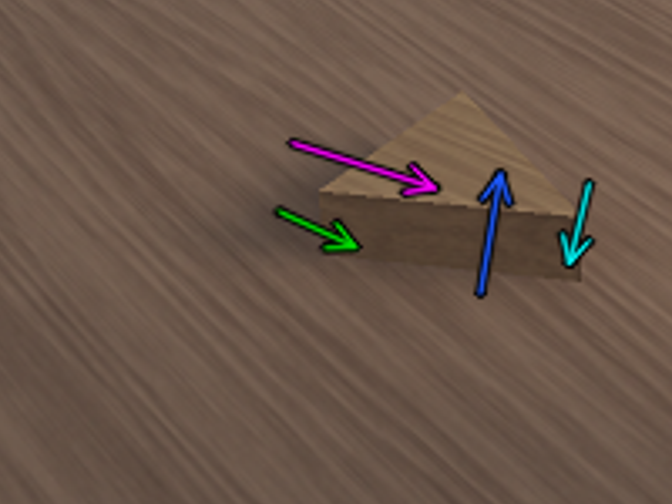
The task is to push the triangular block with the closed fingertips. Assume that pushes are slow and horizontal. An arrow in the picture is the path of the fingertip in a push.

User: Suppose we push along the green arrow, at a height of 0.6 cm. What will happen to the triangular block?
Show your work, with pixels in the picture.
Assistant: The push goes from [279, 211] to [355, 246].
In the picture, it goes mostly right.
The center of mass is at [454, 195]. Projected to the push's height, it's at [455, 208].
The push's line passes below the center of mass.
Pushing right, below the center of mass, turns it counterclockwise.
Answer: It slides, and turns counterclockwise by about 20° (seen from above).
